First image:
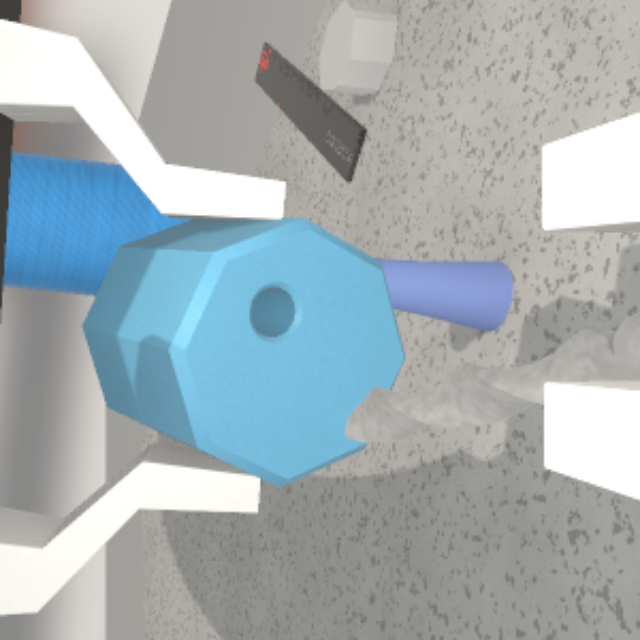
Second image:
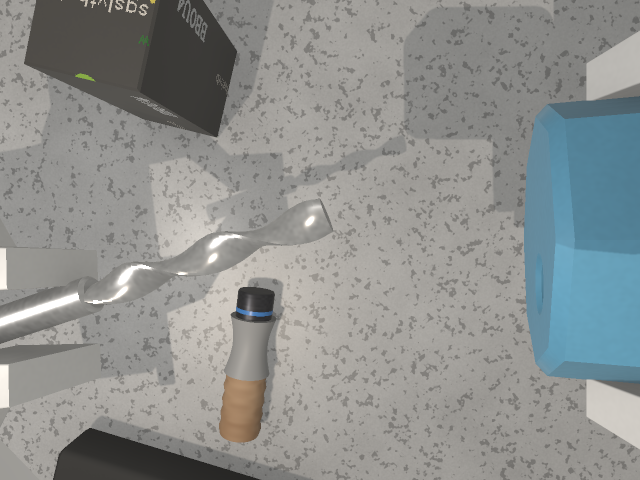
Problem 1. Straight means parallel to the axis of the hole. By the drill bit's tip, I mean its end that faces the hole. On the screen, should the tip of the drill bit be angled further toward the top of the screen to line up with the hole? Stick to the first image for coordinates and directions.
Yes
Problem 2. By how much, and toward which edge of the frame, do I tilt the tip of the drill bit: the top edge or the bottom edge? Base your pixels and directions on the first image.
16° toward the top edge
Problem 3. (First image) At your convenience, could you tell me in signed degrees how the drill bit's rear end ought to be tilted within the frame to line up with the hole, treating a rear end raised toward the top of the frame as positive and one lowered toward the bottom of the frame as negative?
-16°
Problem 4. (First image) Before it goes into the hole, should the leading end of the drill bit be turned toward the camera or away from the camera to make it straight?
toward
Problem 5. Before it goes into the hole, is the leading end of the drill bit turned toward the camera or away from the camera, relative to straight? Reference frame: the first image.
away
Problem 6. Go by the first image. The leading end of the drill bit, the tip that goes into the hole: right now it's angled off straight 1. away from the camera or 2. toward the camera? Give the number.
1
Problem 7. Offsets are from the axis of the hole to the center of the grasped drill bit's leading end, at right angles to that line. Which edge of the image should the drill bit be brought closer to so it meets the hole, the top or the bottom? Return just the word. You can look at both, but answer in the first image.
top
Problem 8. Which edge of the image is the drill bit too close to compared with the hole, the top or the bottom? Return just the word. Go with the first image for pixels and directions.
bottom
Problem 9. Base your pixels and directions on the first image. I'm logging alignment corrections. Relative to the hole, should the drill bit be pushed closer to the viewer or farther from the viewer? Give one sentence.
It should be pushed farther from the viewer.
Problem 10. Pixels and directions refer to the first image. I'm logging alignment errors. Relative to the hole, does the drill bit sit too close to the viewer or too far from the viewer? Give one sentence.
It sits too close to the viewer.
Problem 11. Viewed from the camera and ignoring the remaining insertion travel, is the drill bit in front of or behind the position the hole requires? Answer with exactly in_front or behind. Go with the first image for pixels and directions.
in_front
